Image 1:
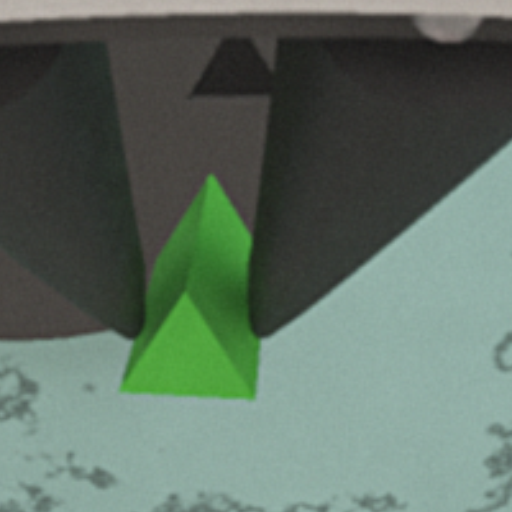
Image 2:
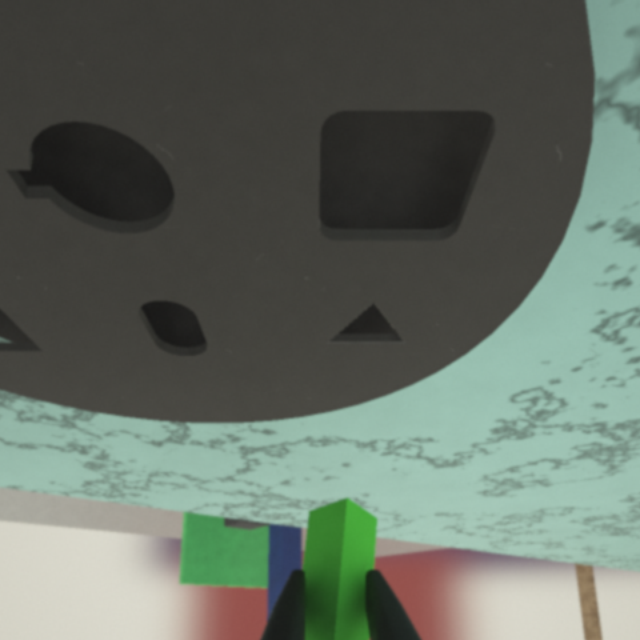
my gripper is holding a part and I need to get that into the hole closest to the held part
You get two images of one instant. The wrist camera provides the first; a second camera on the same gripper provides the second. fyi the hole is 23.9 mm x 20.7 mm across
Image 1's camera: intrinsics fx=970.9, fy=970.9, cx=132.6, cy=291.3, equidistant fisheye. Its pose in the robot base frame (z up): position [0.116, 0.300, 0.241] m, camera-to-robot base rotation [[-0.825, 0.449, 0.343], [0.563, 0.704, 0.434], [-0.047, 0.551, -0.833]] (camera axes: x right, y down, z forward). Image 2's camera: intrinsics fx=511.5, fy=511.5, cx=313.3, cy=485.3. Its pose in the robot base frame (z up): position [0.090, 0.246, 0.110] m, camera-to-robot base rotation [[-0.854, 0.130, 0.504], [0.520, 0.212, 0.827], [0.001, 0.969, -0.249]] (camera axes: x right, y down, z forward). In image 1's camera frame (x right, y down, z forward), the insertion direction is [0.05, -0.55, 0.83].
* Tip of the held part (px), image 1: [211, 233]
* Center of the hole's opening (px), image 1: [237, 72]
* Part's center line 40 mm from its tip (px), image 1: [189, 345]
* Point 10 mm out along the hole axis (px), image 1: [239, 87]
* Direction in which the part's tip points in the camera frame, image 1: [0.16, -0.50, 0.85]
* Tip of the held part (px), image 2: [344, 509]
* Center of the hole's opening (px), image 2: [368, 331]
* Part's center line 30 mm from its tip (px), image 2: [335, 609]
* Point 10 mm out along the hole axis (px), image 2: [369, 360]
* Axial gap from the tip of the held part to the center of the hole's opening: 53.1 mm
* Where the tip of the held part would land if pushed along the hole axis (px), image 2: [341, 352]
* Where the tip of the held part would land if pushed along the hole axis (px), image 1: [206, 123]
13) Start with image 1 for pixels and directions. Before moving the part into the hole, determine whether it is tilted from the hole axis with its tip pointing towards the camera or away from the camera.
Away
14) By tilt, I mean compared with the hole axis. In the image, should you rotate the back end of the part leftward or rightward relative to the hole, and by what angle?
Rightward, 5.9°
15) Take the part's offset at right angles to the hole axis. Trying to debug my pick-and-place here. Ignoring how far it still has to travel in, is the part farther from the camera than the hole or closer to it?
Farther
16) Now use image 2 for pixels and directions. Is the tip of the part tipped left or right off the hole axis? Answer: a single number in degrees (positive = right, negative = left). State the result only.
+5.8
